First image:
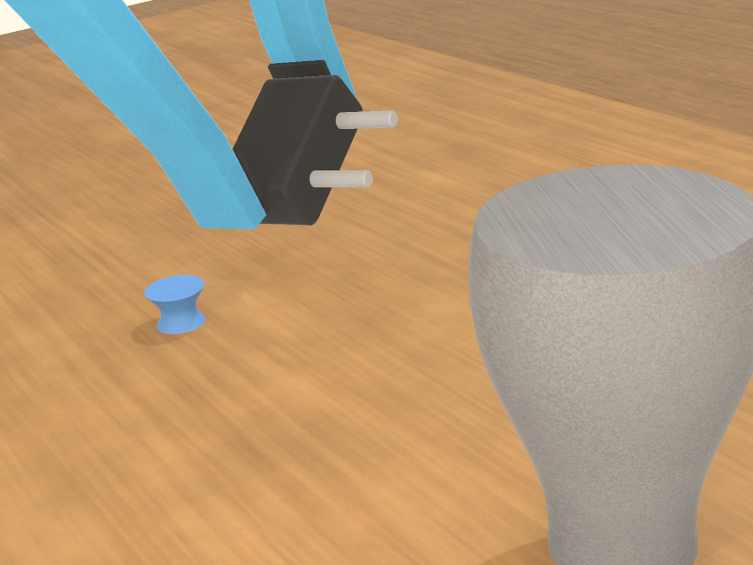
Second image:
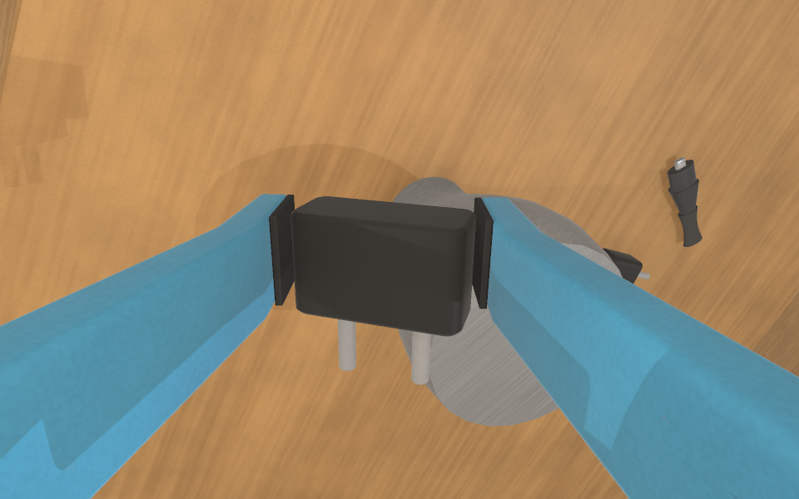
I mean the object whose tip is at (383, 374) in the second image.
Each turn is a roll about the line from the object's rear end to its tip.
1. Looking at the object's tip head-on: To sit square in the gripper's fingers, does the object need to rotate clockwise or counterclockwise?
clockwise
